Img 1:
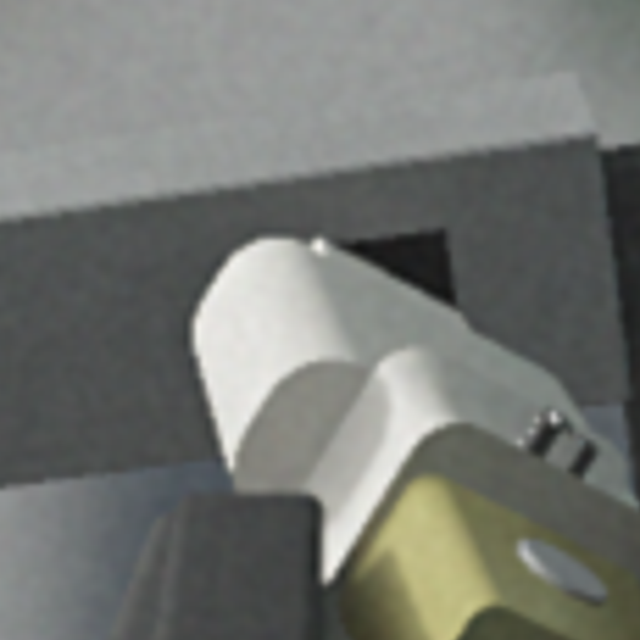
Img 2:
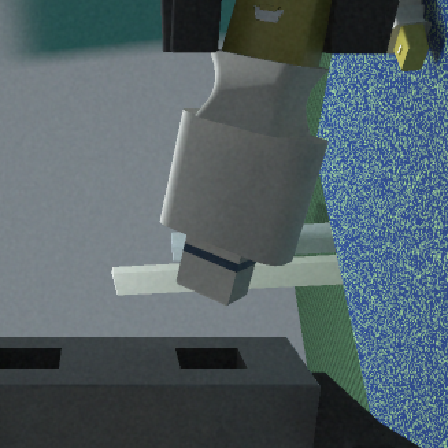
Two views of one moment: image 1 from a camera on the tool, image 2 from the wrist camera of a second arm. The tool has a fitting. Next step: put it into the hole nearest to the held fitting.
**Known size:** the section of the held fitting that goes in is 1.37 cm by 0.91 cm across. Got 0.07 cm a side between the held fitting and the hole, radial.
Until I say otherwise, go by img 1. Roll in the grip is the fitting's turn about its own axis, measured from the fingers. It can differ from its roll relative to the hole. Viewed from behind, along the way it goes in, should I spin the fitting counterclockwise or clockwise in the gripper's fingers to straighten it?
counterclockwise
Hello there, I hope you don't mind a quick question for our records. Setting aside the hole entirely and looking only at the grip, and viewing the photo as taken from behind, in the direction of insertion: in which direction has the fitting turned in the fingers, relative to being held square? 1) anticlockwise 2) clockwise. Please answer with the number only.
2
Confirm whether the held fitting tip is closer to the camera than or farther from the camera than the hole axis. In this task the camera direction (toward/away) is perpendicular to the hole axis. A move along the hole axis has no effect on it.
Closer
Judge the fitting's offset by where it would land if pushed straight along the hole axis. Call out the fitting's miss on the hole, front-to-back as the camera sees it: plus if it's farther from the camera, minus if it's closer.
-2.8 mm
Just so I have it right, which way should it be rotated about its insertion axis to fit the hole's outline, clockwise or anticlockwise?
Anticlockwise
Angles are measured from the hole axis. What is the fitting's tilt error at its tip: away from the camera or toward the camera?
The tip is off by 2.7° toward the camera.
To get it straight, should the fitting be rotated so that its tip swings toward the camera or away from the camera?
Away from the camera
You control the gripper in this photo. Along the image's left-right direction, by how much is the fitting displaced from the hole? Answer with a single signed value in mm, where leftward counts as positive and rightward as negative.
+0.7 mm
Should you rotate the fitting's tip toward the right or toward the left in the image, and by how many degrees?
Toward the right, 9.6°
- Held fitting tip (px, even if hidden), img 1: (359, 320)
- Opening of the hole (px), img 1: (368, 297)
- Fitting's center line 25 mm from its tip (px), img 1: (415, 438)
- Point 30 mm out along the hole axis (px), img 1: (368, 411)
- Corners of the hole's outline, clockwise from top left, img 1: (274, 252), (446, 228), (462, 343), (292, 367)
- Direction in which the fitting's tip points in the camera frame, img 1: [-0.16, -0.24, 0.96]
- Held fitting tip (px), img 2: (210, 290)
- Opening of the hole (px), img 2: (210, 358)
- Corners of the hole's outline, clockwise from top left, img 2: (175, 348), (237, 348), (247, 368), (180, 368)
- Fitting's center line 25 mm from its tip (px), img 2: (237, 185)
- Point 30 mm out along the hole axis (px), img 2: (218, 234)
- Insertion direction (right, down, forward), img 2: [0.00, 0.94, 0.33]
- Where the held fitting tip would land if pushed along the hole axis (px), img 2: (206, 352)
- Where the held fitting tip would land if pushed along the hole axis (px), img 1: (360, 266)
